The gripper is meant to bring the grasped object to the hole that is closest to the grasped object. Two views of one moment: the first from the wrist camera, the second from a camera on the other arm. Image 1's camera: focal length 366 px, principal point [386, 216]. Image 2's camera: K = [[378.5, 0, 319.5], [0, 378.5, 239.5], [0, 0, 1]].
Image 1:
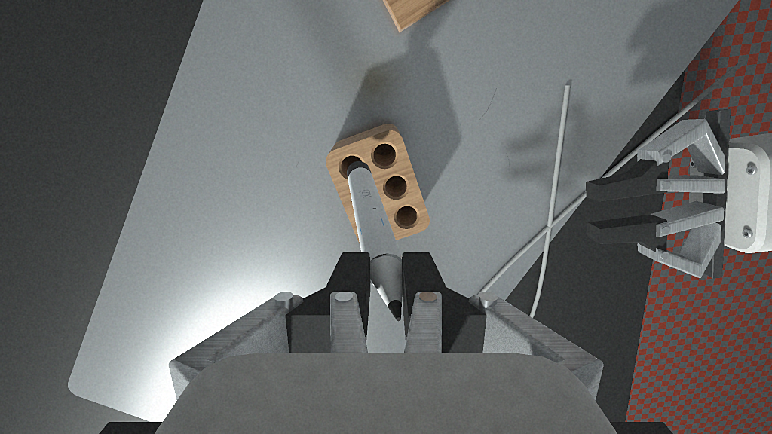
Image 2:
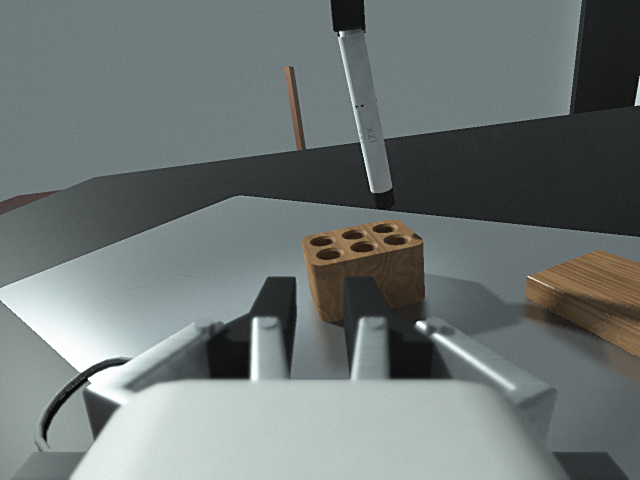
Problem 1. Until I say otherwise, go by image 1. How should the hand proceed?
Swing the grasped object's tail end 7 degrees left and 6 degrees up in the image, pivoting on its leading end. Shift the grasped object 4.9 mm left and 1.1 mm down in the image. Then slide it straight in.
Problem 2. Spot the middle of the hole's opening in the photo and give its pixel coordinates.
[352, 167]
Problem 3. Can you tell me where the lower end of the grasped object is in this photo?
[358, 171]
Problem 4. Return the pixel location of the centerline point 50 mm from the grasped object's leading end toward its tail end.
[367, 206]
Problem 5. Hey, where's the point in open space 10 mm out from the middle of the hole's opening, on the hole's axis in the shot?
[351, 170]
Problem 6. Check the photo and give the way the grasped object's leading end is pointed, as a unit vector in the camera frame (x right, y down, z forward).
[-0.16, -0.44, 0.88]
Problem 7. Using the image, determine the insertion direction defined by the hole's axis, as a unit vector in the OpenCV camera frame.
[-0.03, -0.35, 0.94]
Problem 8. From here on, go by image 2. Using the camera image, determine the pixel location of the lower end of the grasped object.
[384, 205]
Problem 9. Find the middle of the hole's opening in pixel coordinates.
[385, 228]
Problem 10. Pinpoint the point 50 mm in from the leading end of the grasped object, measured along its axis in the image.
[370, 133]
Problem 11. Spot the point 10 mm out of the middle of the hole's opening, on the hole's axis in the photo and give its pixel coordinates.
[384, 214]
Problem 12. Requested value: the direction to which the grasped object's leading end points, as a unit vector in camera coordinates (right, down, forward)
[0.26, 0.84, 0.47]
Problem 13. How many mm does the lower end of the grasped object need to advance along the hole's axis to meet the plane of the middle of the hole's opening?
18.2 mm
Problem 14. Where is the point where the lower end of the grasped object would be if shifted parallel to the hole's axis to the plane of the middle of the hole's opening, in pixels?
[386, 230]
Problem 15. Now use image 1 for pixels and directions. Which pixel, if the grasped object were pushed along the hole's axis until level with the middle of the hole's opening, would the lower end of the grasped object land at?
[359, 165]
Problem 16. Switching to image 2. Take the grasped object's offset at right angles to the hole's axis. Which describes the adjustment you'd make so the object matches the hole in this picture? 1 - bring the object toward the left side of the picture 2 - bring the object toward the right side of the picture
1
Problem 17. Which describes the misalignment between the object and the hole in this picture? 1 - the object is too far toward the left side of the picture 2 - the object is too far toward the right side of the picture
2
